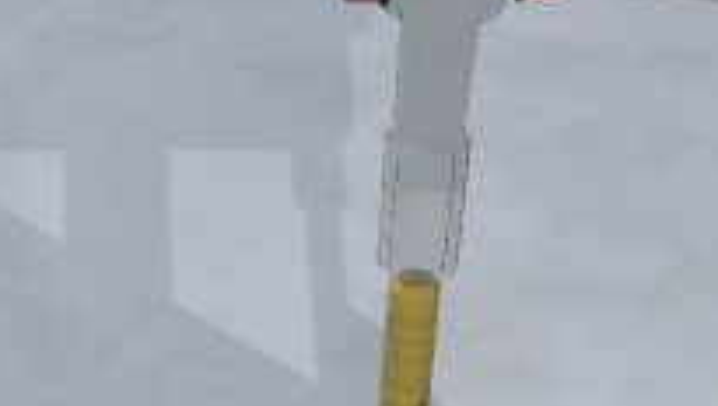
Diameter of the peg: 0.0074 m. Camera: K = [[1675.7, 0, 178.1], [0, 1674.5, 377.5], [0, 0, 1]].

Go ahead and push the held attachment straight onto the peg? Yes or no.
Yes. It's lined up and straight, so slide it straight on.

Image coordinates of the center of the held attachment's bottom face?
(416, 261)

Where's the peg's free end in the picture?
(415, 278)

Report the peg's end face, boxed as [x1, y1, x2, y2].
[397, 268, 433, 287]

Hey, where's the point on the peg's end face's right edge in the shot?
(433, 279)

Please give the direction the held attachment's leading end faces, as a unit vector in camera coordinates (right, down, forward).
[0.01, 0.81, 0.59]

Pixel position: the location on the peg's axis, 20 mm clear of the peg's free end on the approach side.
(426, 153)

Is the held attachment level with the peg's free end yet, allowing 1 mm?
No

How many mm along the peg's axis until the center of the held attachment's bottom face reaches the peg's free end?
2.7 mm

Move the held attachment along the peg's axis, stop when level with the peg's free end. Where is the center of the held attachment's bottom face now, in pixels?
(415, 277)
